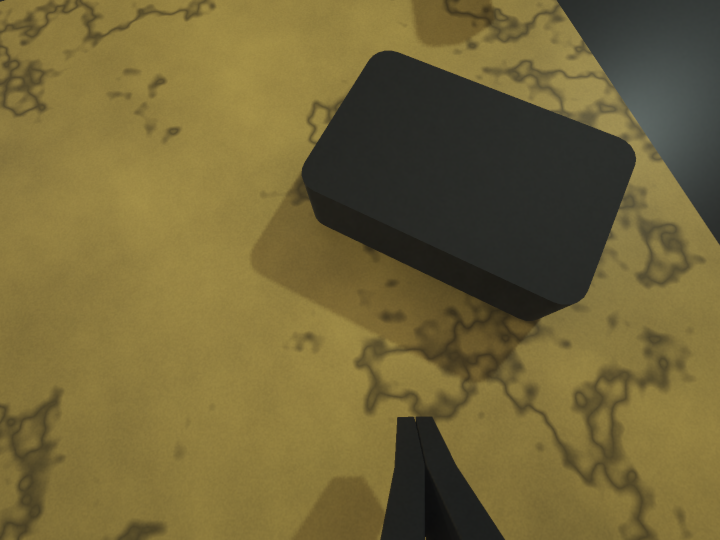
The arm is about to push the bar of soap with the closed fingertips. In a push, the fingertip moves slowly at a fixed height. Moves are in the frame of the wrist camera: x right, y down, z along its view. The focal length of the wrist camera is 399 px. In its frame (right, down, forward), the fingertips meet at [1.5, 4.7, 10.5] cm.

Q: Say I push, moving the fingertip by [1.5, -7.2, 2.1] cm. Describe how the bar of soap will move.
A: It slides along with almost no turn.

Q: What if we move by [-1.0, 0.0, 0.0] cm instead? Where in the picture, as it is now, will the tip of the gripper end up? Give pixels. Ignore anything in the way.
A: [375, 449]

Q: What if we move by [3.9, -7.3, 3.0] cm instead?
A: [518, 194]

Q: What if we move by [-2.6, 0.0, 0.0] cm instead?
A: [316, 449]

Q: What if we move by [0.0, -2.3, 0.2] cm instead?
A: [414, 362]

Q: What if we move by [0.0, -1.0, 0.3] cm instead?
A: [413, 409]
